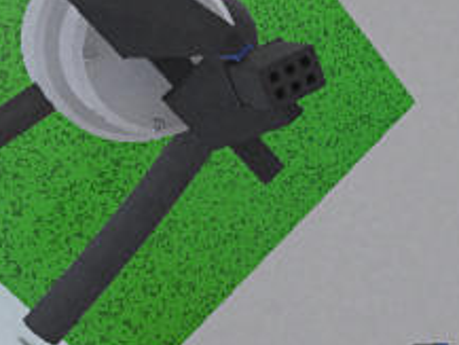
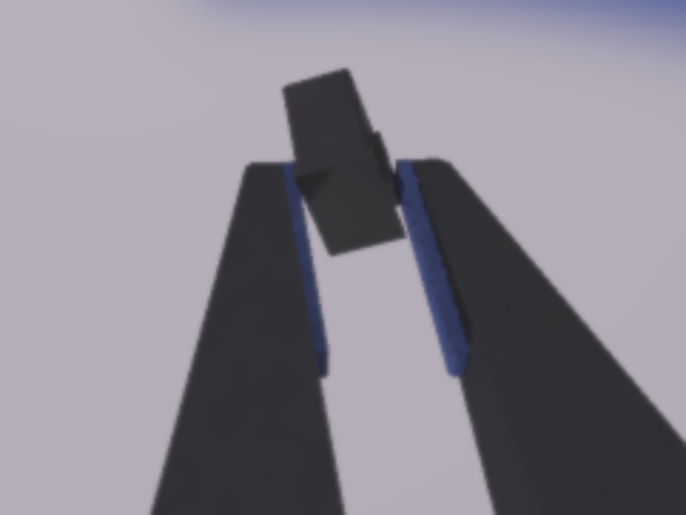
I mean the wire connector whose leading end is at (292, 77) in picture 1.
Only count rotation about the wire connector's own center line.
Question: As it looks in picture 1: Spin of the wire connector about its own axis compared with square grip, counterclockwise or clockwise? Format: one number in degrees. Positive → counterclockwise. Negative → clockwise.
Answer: -19
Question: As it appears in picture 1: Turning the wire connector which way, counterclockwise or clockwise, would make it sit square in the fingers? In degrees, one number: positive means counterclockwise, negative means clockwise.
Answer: 19
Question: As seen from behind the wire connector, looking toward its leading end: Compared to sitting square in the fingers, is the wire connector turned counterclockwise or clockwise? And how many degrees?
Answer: counterclockwise, 19°
